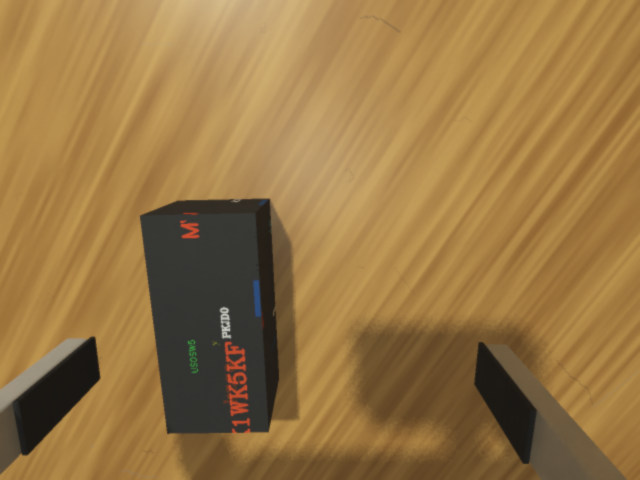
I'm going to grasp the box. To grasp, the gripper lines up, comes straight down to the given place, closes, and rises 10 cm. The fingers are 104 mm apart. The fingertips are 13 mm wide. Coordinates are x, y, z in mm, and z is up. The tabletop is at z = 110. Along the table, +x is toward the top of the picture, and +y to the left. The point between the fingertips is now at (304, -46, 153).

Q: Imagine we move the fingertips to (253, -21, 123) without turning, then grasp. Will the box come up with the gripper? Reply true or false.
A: false
